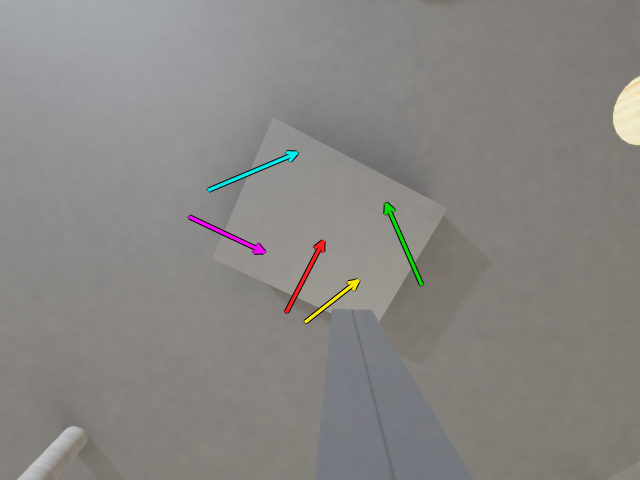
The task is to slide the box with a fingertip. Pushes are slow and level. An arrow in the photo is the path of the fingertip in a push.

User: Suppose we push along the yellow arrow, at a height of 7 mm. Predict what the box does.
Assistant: It slides, and turns counterclockwise by about 20° (seen from above).
